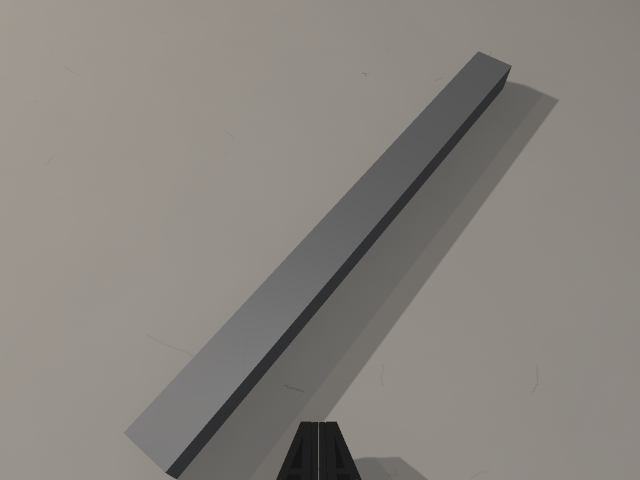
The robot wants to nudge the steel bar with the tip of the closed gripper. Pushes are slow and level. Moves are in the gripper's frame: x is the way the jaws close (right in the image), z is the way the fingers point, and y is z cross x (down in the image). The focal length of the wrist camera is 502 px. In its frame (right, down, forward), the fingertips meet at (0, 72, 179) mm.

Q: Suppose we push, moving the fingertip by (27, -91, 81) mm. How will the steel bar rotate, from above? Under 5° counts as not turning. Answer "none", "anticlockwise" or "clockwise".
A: none

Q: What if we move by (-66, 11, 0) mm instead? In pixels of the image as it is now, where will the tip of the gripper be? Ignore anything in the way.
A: (134, 470)

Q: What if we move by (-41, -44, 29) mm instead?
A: (216, 299)

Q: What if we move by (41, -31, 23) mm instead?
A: (422, 334)

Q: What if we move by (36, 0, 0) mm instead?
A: (419, 440)

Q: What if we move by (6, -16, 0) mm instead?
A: (336, 397)
